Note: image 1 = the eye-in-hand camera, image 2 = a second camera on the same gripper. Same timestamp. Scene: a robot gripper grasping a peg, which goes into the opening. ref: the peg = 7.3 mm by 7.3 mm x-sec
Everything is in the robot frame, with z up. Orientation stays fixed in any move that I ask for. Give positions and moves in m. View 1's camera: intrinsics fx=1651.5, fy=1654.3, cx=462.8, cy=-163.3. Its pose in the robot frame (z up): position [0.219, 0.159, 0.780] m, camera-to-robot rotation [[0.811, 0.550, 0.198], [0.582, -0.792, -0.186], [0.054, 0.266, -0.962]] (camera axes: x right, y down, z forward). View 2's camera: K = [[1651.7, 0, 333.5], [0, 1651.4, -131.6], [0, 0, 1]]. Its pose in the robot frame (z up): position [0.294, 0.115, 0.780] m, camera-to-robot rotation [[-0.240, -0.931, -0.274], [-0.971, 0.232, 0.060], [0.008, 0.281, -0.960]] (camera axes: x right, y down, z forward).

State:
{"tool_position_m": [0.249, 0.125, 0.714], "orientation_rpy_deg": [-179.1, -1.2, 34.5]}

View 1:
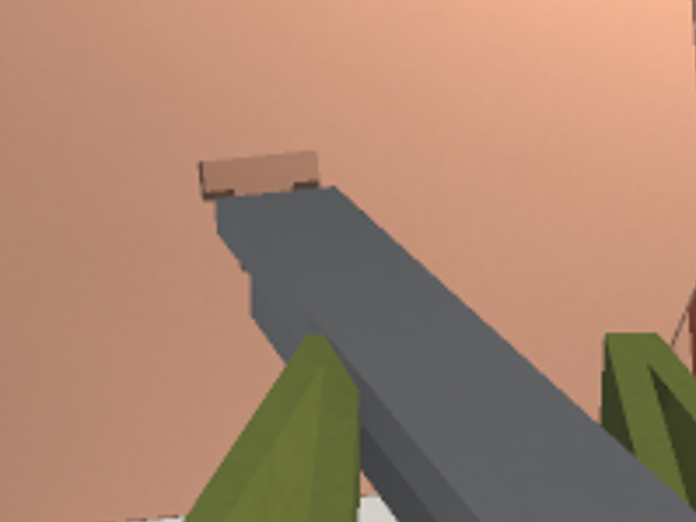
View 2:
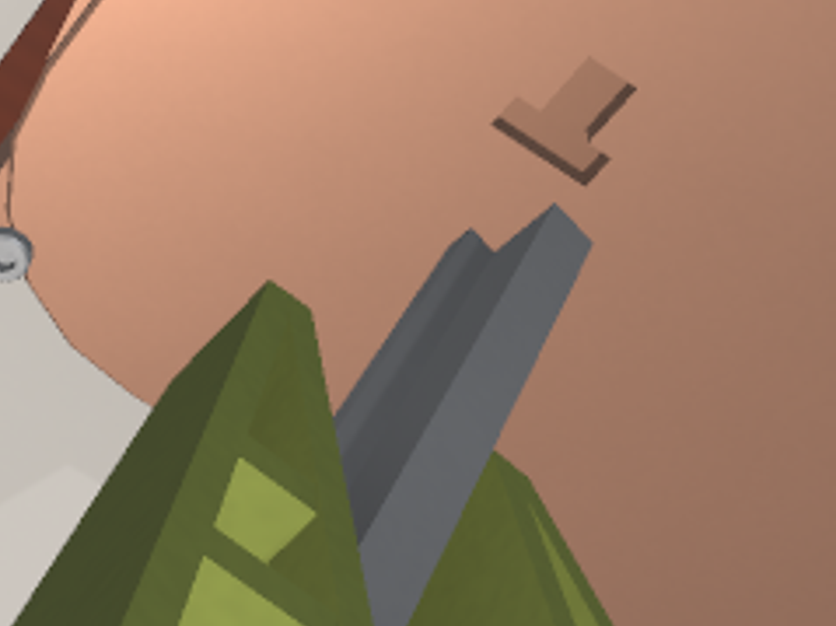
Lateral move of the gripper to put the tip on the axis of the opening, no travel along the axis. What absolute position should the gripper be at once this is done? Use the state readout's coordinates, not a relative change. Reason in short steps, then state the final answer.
Now at [0.249, 0.125, 0.714]
Move by [0.000, -0.004, 0.000]
x: 0.249 + 0.000 = 0.249
y: 0.125 - 0.004 = 0.121
z: 0.714 + 0.000 = 0.714
Answer: [0.249, 0.121, 0.714]

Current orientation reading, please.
[-179.1, -1.2, 34.5]
